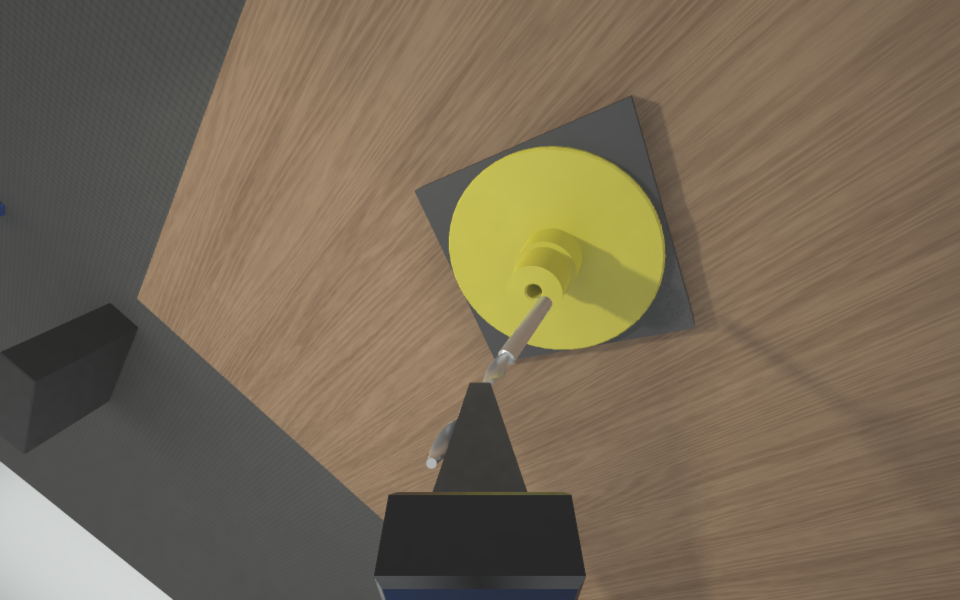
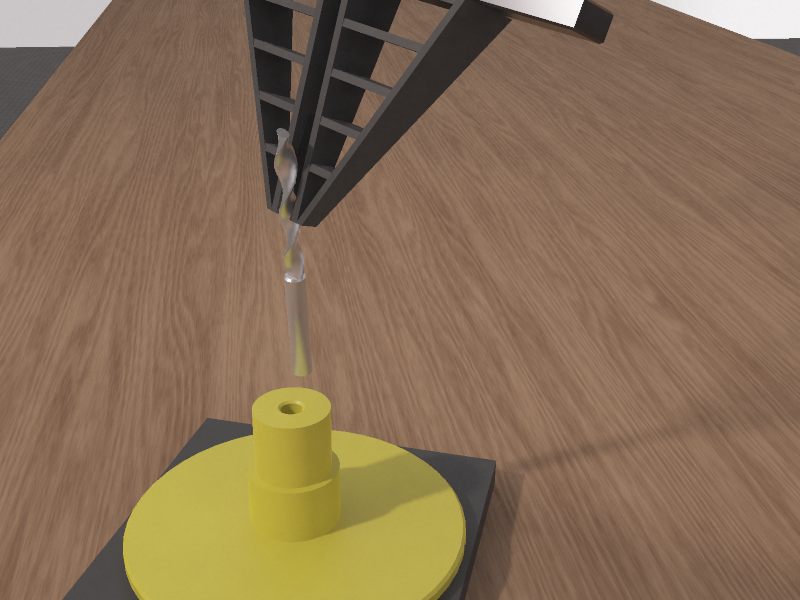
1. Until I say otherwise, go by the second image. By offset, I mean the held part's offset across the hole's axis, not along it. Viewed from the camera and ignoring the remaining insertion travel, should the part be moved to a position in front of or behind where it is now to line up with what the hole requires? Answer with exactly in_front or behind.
in_front
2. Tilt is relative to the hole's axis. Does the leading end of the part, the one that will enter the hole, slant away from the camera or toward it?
away
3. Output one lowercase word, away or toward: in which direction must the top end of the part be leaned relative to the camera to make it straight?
away
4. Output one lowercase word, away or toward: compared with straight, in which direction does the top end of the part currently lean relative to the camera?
toward
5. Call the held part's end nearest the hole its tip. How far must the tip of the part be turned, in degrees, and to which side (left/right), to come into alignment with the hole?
2 degrees, left
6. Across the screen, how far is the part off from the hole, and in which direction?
3.0 mm to the right
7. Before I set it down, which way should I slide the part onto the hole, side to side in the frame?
Left
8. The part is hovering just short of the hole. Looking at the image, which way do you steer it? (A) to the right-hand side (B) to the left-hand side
B
